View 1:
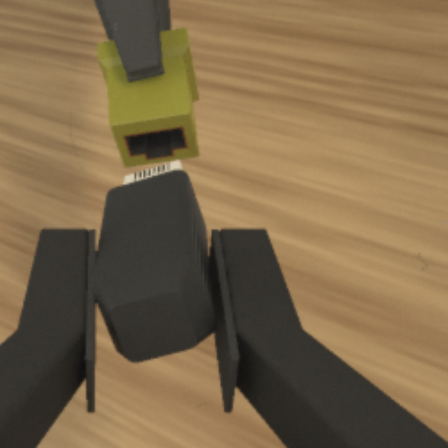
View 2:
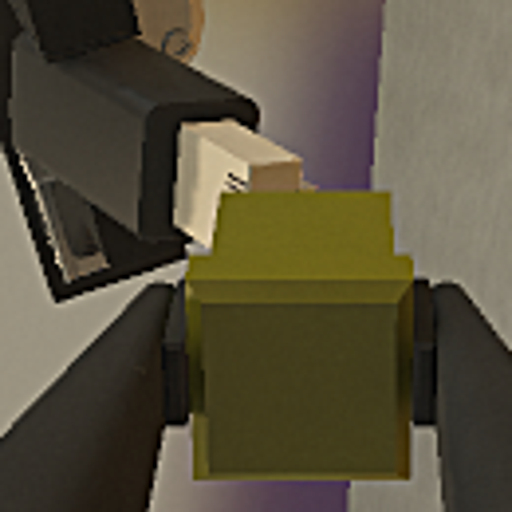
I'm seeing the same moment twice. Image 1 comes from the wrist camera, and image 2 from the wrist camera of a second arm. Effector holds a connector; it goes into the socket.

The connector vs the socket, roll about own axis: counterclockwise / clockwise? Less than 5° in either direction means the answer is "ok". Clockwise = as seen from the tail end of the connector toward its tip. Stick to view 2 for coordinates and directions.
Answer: counterclockwise

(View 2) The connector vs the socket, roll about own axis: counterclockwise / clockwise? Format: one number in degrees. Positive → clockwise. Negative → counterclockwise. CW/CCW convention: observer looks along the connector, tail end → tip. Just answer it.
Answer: -7.8

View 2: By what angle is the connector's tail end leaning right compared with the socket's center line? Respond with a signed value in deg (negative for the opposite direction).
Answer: -33.7

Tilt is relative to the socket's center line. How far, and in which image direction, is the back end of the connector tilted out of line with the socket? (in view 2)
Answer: 33.7° to the left

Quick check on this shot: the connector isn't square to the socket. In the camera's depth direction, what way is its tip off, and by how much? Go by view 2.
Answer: Toward the camera, 4.7°

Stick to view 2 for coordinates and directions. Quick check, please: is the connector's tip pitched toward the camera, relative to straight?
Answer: Yes

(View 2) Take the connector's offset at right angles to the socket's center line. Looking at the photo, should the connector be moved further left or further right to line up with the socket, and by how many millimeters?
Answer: Further right, 4.0 mm

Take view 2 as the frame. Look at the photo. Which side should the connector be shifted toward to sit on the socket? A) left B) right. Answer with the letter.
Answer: B

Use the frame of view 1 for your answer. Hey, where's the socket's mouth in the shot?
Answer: (155, 141)

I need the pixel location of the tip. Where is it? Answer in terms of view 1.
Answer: (157, 181)

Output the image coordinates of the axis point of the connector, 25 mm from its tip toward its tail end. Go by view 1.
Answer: (155, 235)

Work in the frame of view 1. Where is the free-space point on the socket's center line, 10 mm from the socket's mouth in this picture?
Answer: (159, 180)

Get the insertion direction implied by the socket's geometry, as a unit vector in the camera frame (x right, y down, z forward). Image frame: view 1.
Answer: [-0.04, -0.81, 0.58]

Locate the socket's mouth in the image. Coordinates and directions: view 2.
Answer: (306, 269)

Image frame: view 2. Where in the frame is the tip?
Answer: (271, 214)

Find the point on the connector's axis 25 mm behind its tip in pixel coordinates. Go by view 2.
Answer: (159, 145)

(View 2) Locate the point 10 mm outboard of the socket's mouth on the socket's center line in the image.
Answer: (309, 227)

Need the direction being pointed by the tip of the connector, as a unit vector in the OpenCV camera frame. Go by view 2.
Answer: [0.56, 0.35, -0.75]

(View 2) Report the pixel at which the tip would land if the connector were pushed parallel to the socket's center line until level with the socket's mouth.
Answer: (266, 269)

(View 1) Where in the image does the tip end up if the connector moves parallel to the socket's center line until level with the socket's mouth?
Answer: (152, 130)
